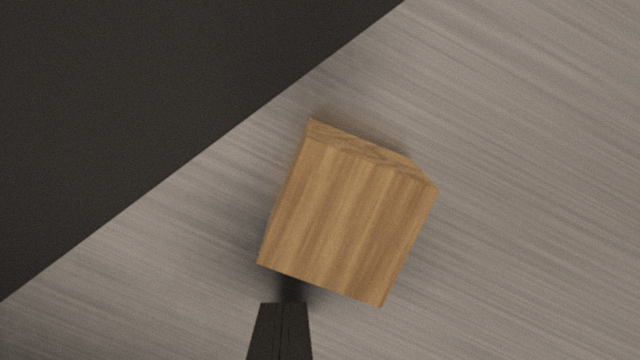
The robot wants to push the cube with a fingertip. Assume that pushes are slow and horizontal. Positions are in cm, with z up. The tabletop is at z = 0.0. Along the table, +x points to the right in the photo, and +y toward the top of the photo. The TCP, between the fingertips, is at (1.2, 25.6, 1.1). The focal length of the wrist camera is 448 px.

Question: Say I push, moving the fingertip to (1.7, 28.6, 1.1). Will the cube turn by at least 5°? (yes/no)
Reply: yes
